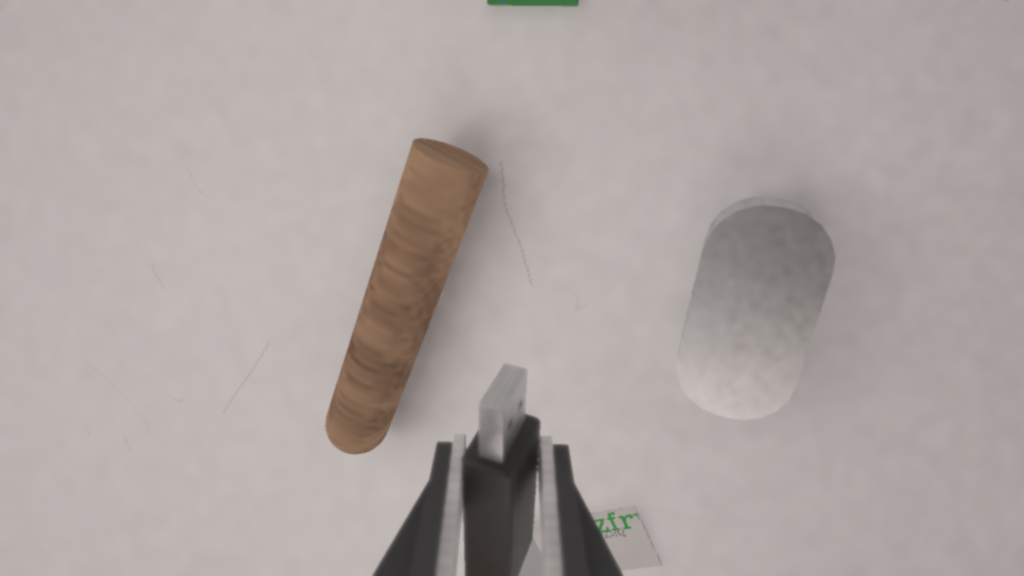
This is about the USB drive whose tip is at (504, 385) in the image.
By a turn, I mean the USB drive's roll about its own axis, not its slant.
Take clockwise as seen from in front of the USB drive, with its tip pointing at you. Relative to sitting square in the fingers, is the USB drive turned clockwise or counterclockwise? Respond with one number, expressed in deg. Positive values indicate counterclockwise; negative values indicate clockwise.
-20
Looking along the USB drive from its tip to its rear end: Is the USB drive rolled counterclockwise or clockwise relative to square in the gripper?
Clockwise
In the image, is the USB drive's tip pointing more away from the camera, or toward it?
Toward
